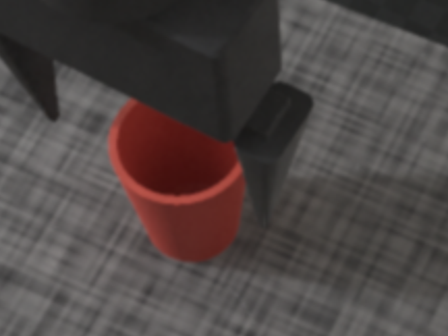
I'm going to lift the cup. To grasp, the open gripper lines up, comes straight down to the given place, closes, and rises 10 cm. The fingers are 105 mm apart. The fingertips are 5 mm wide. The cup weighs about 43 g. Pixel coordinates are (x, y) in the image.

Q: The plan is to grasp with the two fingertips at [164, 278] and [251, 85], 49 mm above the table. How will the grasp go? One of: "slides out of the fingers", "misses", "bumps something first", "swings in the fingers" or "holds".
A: holds
